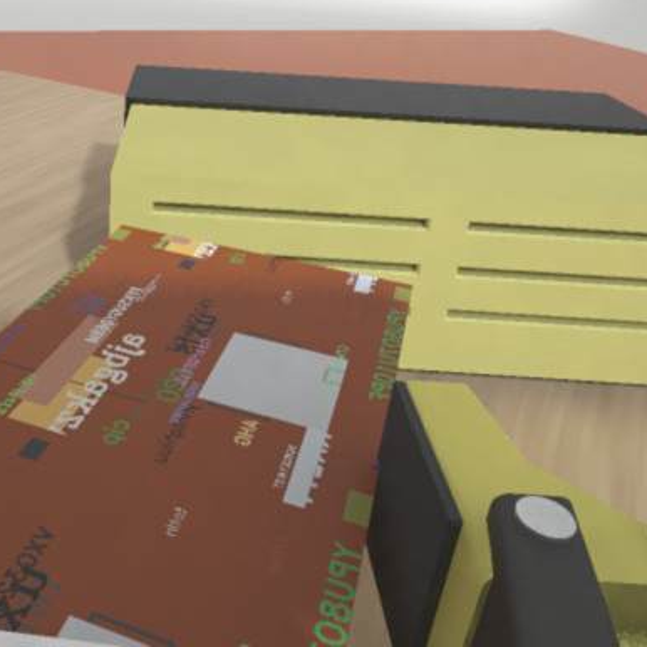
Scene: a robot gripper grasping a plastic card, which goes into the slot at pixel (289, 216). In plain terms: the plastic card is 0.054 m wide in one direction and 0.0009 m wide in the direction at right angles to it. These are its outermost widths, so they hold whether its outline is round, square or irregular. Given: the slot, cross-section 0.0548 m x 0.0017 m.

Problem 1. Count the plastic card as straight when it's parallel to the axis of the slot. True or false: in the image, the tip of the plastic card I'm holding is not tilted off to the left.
True
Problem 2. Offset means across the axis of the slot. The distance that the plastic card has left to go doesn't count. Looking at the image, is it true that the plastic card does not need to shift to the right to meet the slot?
No
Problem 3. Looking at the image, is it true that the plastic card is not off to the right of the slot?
Yes
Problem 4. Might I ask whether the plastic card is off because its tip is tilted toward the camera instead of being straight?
No
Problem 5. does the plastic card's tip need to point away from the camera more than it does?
no
